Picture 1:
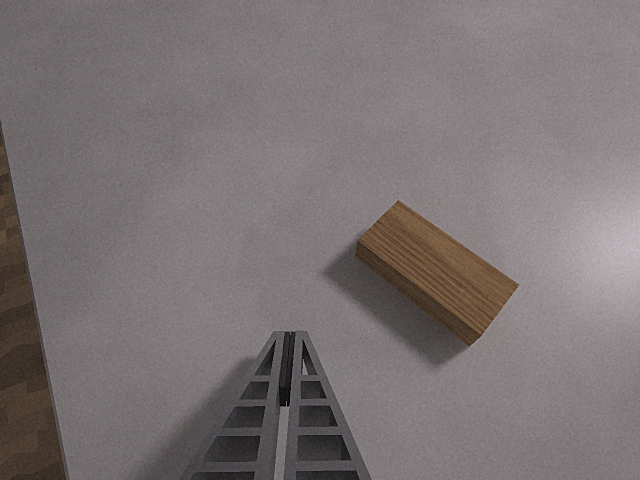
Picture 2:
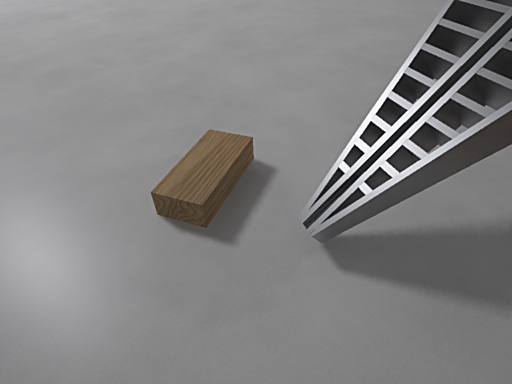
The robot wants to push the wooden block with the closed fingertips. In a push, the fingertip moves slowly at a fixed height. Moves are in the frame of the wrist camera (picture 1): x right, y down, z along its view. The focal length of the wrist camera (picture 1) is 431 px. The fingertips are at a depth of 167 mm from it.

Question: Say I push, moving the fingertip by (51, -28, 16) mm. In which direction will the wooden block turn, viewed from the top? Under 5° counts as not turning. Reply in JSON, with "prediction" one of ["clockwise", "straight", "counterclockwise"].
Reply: {"prediction": "clockwise"}
